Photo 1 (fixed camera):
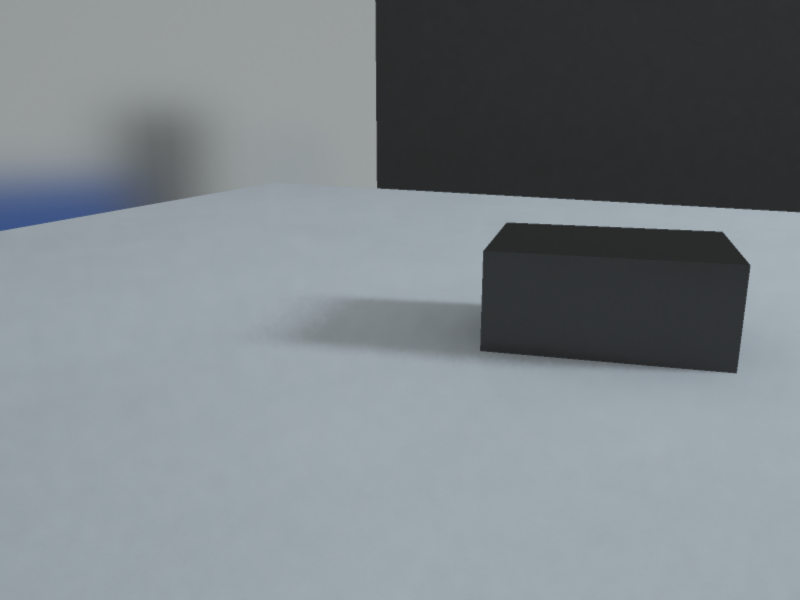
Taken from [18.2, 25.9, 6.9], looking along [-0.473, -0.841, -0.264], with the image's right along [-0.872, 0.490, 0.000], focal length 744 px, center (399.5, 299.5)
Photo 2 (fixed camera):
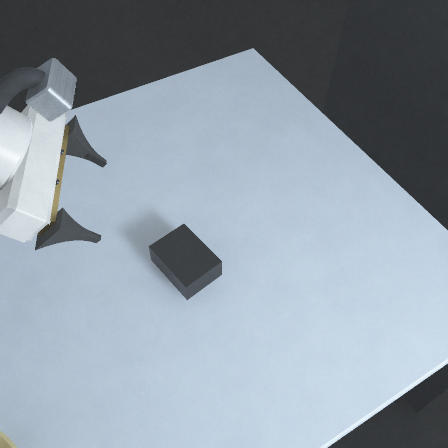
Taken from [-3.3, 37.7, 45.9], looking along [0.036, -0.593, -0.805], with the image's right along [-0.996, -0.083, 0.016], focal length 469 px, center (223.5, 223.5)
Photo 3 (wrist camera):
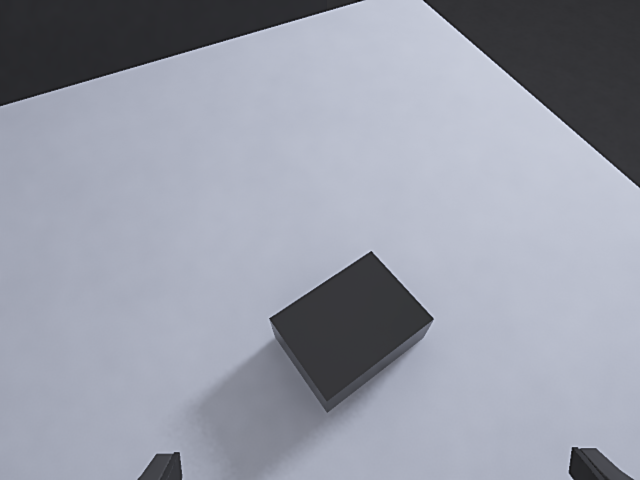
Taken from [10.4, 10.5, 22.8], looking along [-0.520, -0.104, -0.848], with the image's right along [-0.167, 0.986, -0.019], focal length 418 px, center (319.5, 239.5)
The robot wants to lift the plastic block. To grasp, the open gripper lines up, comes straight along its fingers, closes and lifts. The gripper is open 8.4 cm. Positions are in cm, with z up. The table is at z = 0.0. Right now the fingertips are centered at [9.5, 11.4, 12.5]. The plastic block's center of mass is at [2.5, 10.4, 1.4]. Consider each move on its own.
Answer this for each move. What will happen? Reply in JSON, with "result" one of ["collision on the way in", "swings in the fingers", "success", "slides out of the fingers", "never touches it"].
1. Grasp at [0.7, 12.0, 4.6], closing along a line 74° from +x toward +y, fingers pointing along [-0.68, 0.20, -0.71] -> {"result": "never touches it"}
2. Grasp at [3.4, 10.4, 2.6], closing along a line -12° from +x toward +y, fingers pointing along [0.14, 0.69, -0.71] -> {"result": "collision on the way in"}
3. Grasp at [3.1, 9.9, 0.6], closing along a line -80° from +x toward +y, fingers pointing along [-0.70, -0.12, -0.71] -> {"result": "collision on the way in"}
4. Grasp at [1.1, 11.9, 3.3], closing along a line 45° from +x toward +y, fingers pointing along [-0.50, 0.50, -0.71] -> {"result": "never touches it"}
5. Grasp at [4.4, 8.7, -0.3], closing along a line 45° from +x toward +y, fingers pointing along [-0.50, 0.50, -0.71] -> {"result": "collision on the way in"}
